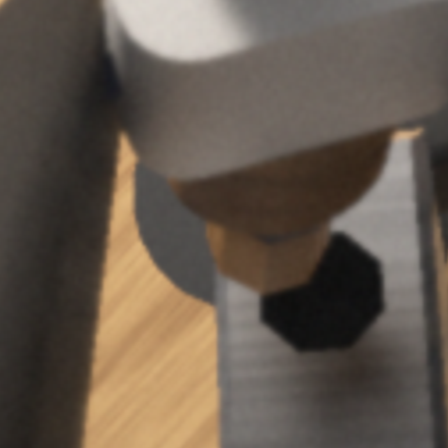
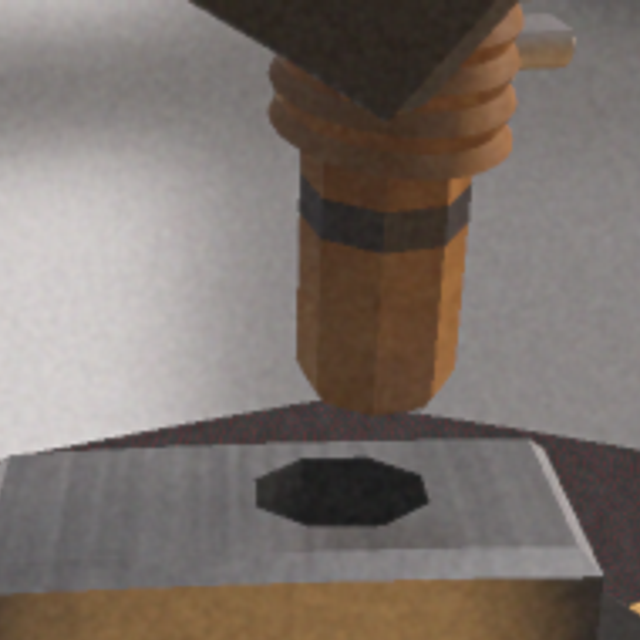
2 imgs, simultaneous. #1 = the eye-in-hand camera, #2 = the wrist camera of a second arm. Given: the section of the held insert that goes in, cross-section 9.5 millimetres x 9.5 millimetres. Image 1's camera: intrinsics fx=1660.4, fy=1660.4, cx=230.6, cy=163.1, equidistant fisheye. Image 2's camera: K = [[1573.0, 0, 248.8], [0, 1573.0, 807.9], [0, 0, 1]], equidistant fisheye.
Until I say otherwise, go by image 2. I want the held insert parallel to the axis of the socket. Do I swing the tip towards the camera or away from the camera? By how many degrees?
12° towards

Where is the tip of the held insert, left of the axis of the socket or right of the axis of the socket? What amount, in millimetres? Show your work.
Tip at [374, 379], socket at [341, 490]
Gap along the axis ≈ 6.2 mm
Pushed straight in, it lands at [373, 466]
Its miss has a component of 32.1 px right
Scale that way ≈ 15.36 px/mm
Offset = 32.1 / 15.36 = 2.1 mm
Final answer: 2.1 mm right

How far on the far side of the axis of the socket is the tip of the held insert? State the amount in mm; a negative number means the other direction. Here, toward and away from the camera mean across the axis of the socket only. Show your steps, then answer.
Image 2: tip at [374, 379], socket at [341, 490]
Image 1: tip at [265, 243], socket at [321, 291]
Let g be the gap along the axis, d the offset away from image 2's camera, and s the offset to the right in image 2
s ≈ 2.1 mm
In image 2 it looks 7.3 mm out along the axis: 0.91 g + 0.41 d = 7.3
In image 1 it looks -3.0 mm across the axis (right is positive): -0.93 d + 0.36 s = -3.0
Solving: g = 6.2 mm, d = 4.0 mm
Final answer: 4.0

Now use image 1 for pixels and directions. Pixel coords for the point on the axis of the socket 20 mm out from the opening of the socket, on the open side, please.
[289, 203]

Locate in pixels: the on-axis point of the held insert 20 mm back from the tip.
[279, 136]

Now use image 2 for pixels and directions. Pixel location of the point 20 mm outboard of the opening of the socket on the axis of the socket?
[340, 186]

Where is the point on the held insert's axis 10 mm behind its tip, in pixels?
[382, 242]

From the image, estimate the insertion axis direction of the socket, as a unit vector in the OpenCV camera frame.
[0.02, 0.81, 0.58]

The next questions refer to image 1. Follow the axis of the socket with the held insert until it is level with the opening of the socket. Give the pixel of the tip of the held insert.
[276, 269]
